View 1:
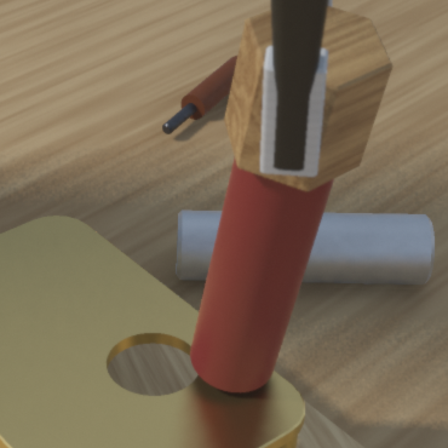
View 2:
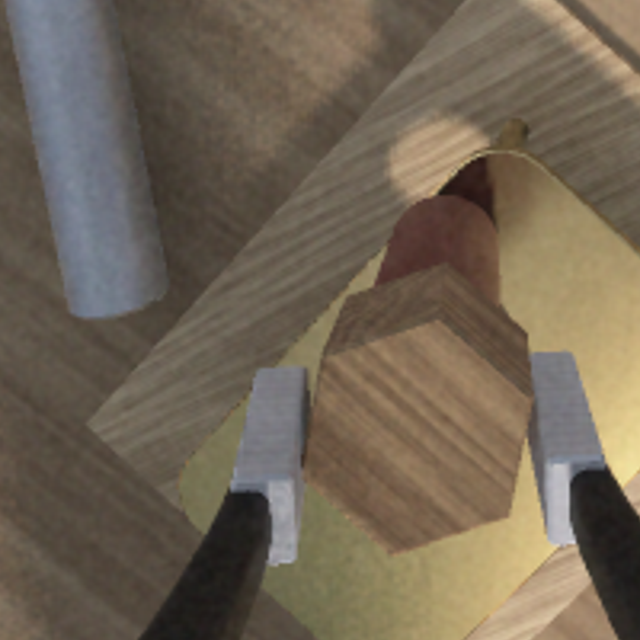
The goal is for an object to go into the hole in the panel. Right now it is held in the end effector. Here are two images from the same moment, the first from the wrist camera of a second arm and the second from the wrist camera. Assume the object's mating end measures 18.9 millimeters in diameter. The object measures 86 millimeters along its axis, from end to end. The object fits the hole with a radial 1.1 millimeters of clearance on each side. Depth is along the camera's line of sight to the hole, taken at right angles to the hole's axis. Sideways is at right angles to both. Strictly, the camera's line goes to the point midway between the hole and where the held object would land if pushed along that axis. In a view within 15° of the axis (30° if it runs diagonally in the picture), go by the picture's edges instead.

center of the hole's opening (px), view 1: [153, 363]
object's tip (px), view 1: [232, 358]
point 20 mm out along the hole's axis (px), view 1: [154, 294]
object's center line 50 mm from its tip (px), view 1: [276, 194]
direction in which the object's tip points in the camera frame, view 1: [-0.09, 0.68, 0.72]
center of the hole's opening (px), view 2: [456, 337]
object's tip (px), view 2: [444, 249]
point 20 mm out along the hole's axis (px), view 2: [435, 390]
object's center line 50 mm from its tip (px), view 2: [431, 334]
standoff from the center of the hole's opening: 3.3 mm
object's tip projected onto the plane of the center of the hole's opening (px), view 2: [447, 242]
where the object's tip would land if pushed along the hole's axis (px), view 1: [231, 369]
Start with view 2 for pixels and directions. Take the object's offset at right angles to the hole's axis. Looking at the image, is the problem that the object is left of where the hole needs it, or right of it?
It's left of it.
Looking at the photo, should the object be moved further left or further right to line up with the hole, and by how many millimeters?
Further right, 7.9 mm
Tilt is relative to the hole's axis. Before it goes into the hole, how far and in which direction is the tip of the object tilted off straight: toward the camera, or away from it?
10° away from the camera
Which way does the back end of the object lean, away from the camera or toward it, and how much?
Toward the camera, 10 degrees.
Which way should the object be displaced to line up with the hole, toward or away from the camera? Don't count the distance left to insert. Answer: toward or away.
away
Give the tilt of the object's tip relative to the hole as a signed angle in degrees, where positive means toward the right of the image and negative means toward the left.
-4°
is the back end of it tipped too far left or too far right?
right
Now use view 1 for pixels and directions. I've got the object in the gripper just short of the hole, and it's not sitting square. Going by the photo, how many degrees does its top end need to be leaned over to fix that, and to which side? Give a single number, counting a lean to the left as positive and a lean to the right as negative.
7°
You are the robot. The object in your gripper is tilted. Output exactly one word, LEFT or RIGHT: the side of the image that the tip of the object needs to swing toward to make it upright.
RIGHT
